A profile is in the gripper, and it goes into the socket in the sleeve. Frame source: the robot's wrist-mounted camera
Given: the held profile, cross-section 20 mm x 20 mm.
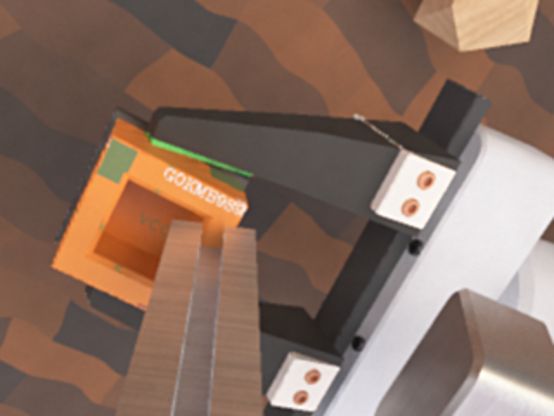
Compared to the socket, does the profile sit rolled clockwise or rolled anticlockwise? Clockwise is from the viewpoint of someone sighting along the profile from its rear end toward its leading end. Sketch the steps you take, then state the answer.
Across its leading end, its midline runs from [168, 259] to [249, 269]
Matched to the socket, that would run from [172, 245] to [244, 282]
So it's rolled about 21° anticlockwise
Answer: anticlockwise

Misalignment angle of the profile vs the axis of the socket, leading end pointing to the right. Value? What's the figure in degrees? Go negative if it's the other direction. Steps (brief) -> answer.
Leading end at [209, 264]
50 mm back along its center line: [198, 350]
If it were straight, that would be at [218, 357]
The difference has a component of 19.9 px to the left
At about 5.27 px/mm, that's 19.9 / 5.27 = 3.8 mm
Its rear end leans asin(3.8 / 50) = 4° that way, so its leading end points to the right
Answer: 4

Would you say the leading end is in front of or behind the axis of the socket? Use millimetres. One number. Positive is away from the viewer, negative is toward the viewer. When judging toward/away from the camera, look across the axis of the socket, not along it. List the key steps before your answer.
Leading end at [209, 264], socket at [147, 237]
Gap along the axis ≈ 1.1 mm
Pushed straight in, it lands at [208, 262]
Its miss has a component of 25.4 px away from the viewer
Scale that way ≈ 3.9 px/mm
Offset = 25.4 / 3.9 = 6.5 mm
Answer: 6.5

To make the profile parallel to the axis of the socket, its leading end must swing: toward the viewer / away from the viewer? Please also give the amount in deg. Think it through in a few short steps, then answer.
If it were straight, the profile would be seen about 21° from end-on
It's seen about 19° from end-on
Its rear end leans 21 - 19 = 2° toward the viewer, so its leading end points away from the viewer
Answer: toward, 2°
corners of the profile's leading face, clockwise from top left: [172, 219], [255, 229], [243, 306], [164, 297]
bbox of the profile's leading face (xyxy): [164, 219, 255, 306]
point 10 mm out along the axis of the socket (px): [146, 251]
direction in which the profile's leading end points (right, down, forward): [0.05, -0.45, 0.89]
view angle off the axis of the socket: 19°
